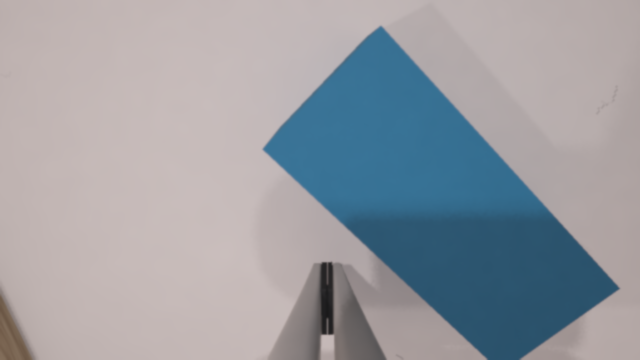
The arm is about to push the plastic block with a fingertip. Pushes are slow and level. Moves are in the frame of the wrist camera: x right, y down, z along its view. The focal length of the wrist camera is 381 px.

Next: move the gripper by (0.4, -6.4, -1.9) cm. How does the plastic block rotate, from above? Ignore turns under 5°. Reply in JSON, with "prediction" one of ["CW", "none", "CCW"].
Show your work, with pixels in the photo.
The push goes from (327, 282) to (341, 96).
In the photo, it goes mostly up.
The center of mass is at (431, 199). Projected to the push's height, it's at (425, 191).
The push's line passes left of the center of mass.
Pushing up, left of the center of mass, turns it clockwise.
Answer: {"prediction": "CW"}

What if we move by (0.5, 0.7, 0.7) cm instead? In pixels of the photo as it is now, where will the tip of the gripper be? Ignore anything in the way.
(339, 295)
